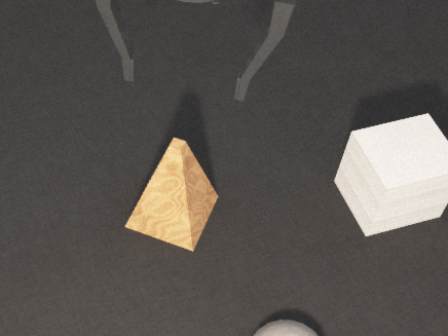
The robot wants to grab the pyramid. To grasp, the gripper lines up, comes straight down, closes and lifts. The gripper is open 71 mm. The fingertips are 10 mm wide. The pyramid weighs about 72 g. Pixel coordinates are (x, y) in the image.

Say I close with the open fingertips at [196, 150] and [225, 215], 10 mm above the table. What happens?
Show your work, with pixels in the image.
Way in: clear.
The fingers overlap it by 12 mm from their tips.
They meet a corner or a slope.
That's too steep for friction to hold.
Answer: It slips out as the fingers close.
